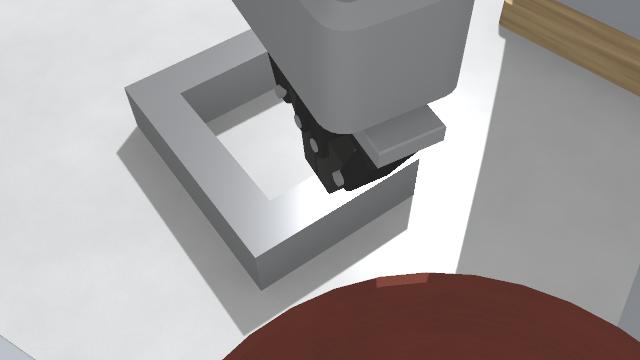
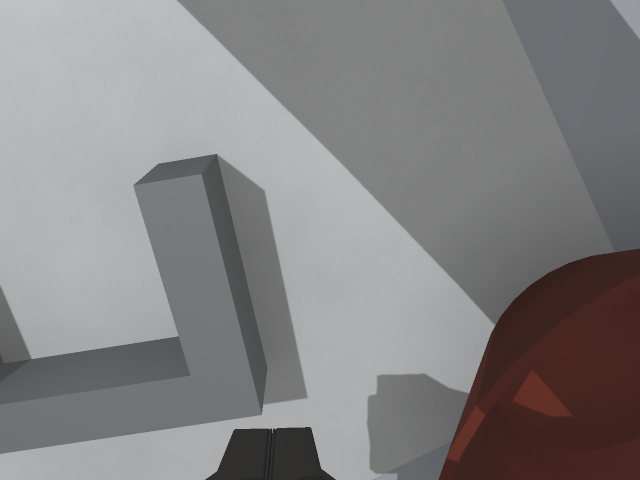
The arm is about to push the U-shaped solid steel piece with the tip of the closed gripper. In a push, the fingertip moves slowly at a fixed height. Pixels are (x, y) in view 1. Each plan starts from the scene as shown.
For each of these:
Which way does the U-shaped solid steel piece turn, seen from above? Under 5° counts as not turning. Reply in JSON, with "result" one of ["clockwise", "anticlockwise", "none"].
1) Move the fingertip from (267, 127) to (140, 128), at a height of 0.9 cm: {"result": "anticlockwise"}
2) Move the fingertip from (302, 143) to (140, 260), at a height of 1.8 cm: {"result": "clockwise"}
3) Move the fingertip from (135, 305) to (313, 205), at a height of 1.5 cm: {"result": "anticlockwise"}
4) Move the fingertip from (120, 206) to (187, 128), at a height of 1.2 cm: {"result": "clockwise"}
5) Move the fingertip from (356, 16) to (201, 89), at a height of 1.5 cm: {"result": "anticlockwise"}
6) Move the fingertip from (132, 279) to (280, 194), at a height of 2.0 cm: {"result": "anticlockwise"}
